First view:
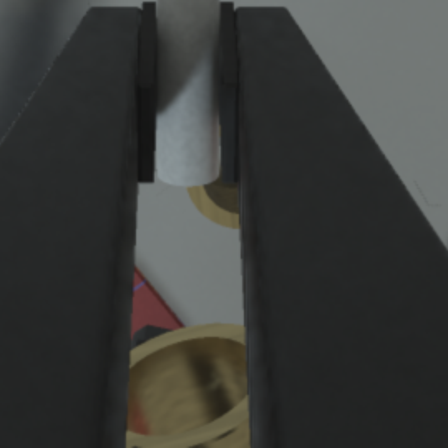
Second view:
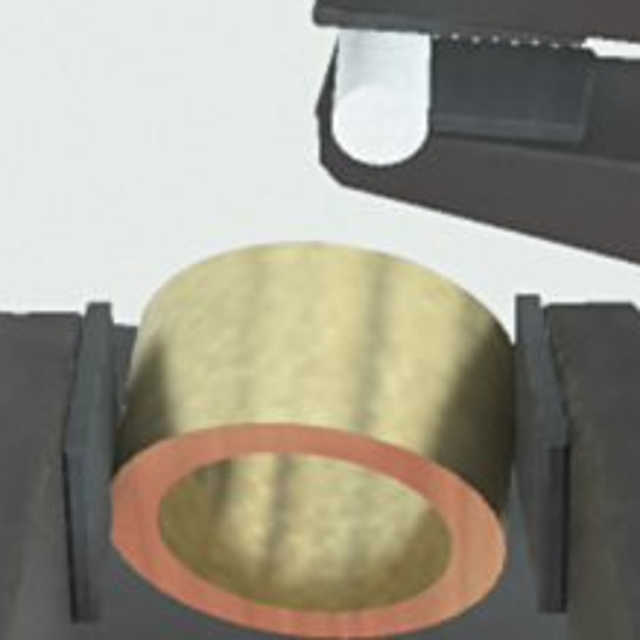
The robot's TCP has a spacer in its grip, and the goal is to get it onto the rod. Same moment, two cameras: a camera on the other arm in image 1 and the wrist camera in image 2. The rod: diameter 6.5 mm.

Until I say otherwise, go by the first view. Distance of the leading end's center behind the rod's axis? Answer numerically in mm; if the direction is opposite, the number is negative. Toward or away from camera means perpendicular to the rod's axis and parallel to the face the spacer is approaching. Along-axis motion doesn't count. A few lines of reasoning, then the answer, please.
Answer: The first view: leading end at (183, 384), rod at (188, 174)
The second view: leading end at (328, 356), rod at (379, 124)
Let g be the gap along the axis, d the offset away from the first view's camera, and s the offset to the right in the first view
s ≈ -0.5 mm
In the first view it looks 23.6 mm out along the axis: 0.92 g - 0.39 d = 23.6
In the second view it looks -2.3 mm across the axis (right is positive): -1.0 d + 0.06 s = -2.3
Solving: g = 26.6 mm, d = 2.3 mm
So: 2.3
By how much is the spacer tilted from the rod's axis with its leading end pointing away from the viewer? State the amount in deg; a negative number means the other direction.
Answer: -5
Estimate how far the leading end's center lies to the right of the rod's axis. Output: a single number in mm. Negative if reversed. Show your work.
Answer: Leading end at (183, 384), rod at (188, 174)
Gap along the axis ≈ 26.6 mm
Pushed straight on, it lands at (183, 165)
Its miss has a component of 4.8 px to the left
Scale that way ≈ 9.35 px/mm
Offset = 4.8 / 9.35 = 0.5 mm
So: -0.5
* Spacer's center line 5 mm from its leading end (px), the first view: (195, 419)
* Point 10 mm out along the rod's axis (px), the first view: (188, 259)
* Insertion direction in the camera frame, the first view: [0.00, -0.96, -0.29]
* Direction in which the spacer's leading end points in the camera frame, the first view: [-0.28, -0.89, -0.35]
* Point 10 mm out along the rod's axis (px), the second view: (375, 207)
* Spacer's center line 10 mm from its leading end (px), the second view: (309, 495)
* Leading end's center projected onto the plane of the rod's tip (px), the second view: (346, 118)
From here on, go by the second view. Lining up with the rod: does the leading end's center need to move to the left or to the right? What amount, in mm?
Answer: Right, 2.3 mm
